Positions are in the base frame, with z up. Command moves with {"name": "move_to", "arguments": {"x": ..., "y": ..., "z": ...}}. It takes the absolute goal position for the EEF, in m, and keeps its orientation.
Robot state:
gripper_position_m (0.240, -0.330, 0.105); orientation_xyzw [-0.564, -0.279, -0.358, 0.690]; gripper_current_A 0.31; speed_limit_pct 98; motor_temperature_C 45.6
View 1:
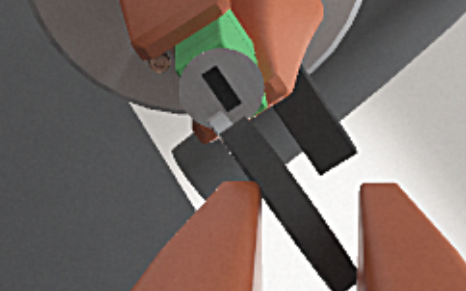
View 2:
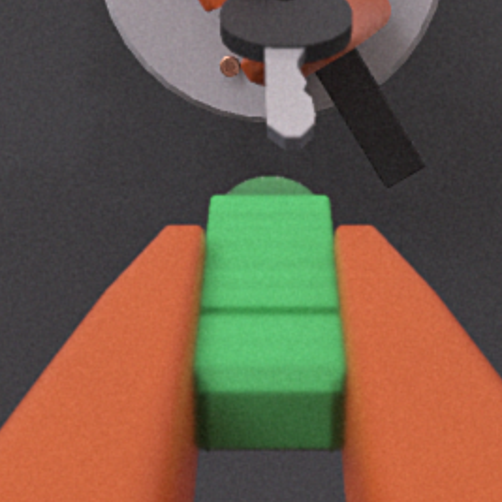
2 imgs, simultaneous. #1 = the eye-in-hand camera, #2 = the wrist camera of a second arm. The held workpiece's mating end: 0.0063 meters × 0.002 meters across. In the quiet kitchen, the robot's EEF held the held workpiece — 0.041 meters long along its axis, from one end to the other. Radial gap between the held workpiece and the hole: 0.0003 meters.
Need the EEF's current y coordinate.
-0.330 m
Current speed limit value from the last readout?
98%
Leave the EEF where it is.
{"name": "move_to", "arguments": {"x": 0.240, "y": -0.330, "z": 0.105}}
